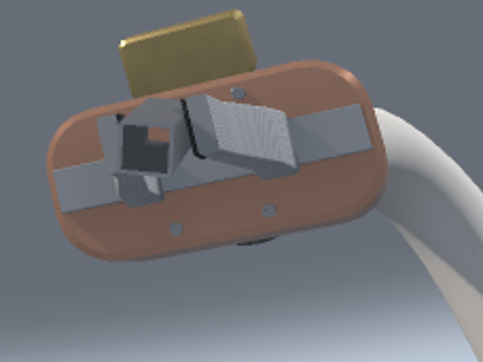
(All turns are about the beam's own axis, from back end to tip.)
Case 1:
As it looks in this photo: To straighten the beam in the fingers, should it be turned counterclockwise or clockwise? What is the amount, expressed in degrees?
counterclockwise, 18°
